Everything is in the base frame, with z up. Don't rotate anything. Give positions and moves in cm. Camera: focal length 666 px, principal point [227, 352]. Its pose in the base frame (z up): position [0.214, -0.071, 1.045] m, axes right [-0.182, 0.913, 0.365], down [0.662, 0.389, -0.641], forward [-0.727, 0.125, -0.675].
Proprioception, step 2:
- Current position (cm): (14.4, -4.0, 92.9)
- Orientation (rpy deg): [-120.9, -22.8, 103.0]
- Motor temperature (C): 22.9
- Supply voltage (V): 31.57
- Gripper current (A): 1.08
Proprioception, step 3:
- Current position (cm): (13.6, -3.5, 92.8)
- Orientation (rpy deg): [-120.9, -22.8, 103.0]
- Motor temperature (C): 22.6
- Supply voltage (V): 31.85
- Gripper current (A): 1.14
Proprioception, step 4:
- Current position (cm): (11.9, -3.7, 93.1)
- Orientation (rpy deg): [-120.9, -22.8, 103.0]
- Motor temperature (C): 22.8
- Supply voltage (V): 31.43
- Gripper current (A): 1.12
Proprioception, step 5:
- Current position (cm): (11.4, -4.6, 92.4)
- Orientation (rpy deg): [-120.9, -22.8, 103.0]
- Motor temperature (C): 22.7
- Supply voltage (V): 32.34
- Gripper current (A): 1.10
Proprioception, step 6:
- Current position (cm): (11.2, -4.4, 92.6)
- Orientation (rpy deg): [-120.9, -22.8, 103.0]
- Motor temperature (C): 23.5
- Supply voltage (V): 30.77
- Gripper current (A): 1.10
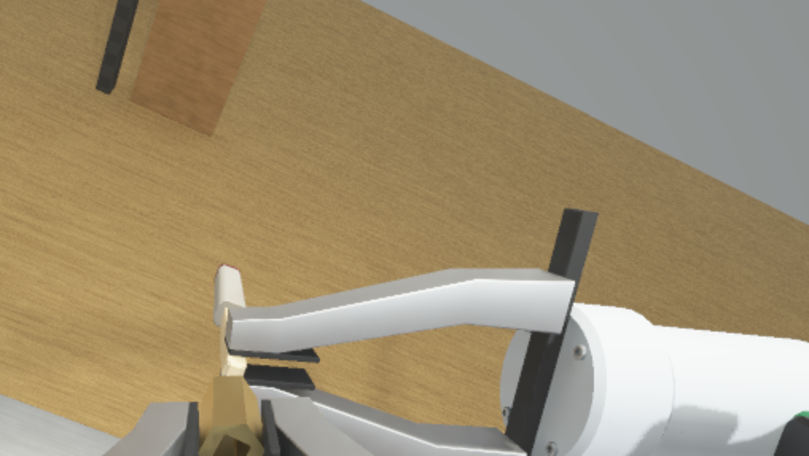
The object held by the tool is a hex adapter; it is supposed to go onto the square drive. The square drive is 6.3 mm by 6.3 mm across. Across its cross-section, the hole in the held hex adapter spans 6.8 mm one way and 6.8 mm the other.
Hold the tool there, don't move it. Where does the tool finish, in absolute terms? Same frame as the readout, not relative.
(11.2, -4.4, 92.6)
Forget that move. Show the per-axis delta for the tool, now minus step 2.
(-3.2, -0.4, -0.3)
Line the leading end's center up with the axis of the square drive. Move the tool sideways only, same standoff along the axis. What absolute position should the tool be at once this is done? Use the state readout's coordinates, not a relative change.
(11.2, -4.2, 92.6)
